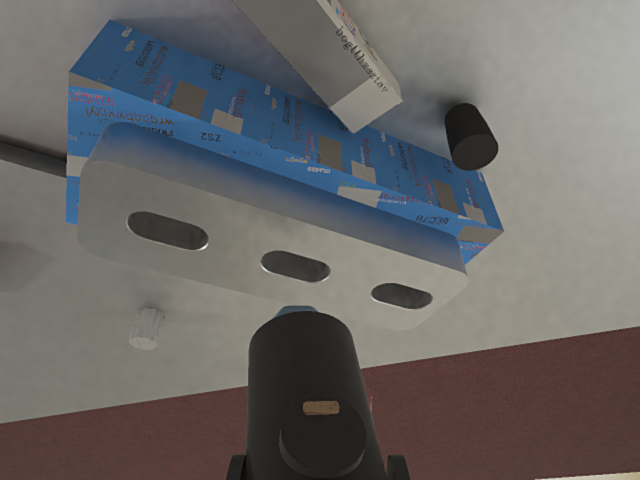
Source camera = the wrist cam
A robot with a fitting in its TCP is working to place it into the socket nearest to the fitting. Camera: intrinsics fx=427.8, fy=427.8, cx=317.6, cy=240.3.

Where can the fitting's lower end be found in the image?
(297, 311)
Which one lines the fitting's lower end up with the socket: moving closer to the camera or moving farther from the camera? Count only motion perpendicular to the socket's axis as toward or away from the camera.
Farther
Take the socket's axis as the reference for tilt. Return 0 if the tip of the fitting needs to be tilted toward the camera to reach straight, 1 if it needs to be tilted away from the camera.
0
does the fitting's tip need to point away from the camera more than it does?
no
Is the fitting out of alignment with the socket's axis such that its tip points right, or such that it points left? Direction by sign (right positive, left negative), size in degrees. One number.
-6
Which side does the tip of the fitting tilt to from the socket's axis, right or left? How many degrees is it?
6 degrees left
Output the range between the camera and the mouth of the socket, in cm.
17.0 cm
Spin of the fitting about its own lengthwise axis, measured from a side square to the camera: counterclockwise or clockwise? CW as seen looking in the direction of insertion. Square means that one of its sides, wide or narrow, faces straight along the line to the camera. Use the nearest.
Clockwise
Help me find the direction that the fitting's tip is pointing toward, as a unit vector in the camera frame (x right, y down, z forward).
[-0.11, -0.55, 0.83]
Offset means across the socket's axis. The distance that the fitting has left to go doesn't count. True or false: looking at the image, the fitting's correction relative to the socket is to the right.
False
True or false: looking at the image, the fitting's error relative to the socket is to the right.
True
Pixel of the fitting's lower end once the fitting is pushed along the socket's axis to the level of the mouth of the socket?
(299, 257)
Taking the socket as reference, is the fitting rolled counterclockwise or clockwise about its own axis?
Counterclockwise
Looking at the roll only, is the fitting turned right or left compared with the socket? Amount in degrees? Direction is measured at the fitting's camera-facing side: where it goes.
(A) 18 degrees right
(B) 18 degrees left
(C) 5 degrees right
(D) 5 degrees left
B
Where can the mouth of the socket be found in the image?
(295, 267)
